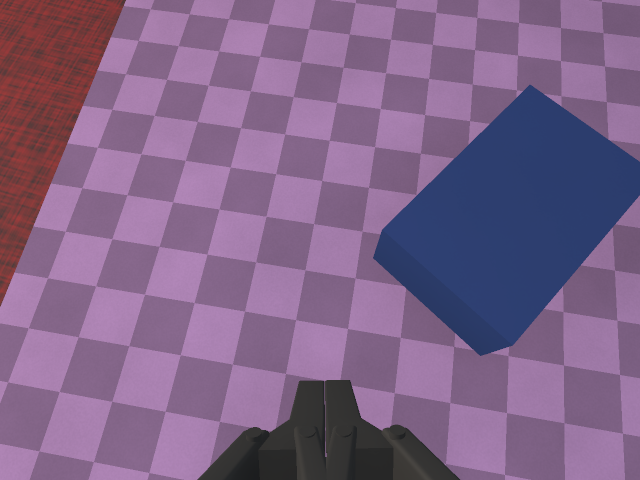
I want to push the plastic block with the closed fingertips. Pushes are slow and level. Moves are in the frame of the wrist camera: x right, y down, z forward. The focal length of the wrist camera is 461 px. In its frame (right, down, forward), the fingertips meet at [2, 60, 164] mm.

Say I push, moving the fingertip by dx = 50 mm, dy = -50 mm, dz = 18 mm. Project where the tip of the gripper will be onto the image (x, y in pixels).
[450, 264]

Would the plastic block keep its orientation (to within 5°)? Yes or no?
Yes
